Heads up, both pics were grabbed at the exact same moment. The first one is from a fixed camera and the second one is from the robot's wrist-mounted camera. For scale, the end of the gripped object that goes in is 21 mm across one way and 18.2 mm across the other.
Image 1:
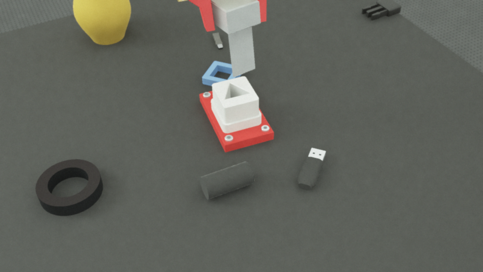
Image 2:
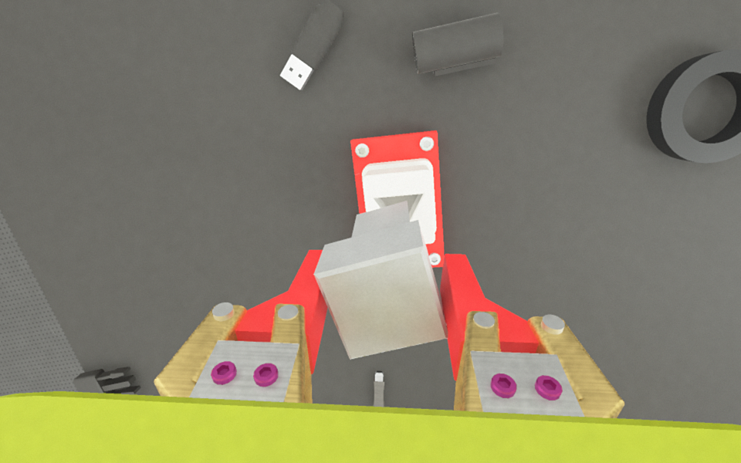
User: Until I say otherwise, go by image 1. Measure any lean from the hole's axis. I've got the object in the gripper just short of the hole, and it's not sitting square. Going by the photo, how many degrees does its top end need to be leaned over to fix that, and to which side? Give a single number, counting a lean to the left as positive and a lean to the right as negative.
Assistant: -3°

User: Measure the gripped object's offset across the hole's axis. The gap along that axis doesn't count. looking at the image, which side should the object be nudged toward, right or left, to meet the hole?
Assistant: left

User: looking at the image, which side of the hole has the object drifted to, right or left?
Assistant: right

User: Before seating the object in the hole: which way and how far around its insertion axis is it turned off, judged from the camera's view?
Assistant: counterclockwise 11°

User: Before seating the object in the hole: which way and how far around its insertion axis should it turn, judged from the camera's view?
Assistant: clockwise 11°

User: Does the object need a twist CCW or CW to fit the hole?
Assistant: It needs an 11° twist CW.

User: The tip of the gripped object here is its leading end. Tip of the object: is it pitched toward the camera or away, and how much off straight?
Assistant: Toward, 5°

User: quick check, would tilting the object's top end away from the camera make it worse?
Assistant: yes

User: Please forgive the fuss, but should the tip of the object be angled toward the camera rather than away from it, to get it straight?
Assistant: No
